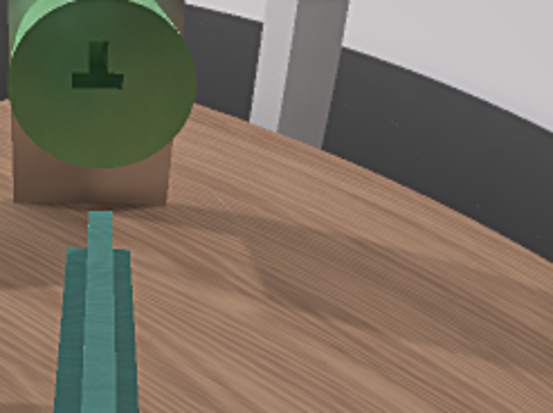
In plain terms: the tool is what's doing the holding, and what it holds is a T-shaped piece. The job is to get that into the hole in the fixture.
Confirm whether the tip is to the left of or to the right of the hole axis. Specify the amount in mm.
left, 6.9 mm
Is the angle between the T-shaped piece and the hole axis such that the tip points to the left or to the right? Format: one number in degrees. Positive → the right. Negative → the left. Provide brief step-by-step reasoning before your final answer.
Tip at [98, 237]
50 mm back along its center line: [97, 357]
If it were straight, that would be at [110, 361]
The difference has a component of 12.3 px to the left
At about 4.97 px/mm, that's 12.3 / 4.97 = 2.5 mm
Its rear end leans asin(2.5 / 50) = 3° that way, so its tip points to the right
Final answer: +3
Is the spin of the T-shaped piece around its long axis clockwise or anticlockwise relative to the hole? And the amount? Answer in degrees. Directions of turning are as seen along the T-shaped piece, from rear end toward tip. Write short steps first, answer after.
Across its tip, its midline runs from [70, 236] to [127, 238]
Matched to the hole, that would run from [70, 236] to [127, 238]
So it's rolled about 0°
Final answer: 0°
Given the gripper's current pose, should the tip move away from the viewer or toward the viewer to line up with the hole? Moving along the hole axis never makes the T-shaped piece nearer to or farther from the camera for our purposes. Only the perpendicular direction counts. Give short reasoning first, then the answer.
Tip at [98, 237], hole at [98, 65]
Gap along the axis ≈ 67.2 mm
Pushed straight in, it lands at [88, 141]
Its miss has a component of 74.5 px away from the viewer
Scale that way ≈ 2.75 px/mm
Offset = 74.5 / 2.75 = 27.1 mm
Final answer: toward
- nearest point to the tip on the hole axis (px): [113, 139]
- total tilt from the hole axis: 3°
